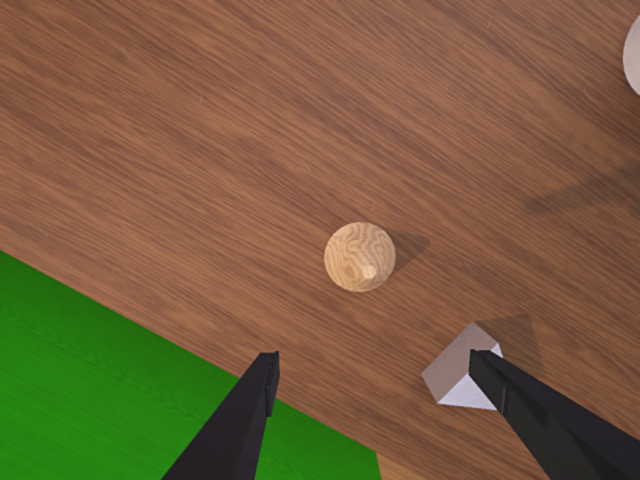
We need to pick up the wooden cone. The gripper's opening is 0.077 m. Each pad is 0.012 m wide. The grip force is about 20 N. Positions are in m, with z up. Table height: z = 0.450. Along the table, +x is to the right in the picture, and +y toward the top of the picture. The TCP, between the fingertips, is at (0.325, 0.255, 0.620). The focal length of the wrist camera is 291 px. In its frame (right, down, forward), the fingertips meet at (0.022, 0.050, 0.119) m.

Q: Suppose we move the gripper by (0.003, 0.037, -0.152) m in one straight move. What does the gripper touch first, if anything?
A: Nothing
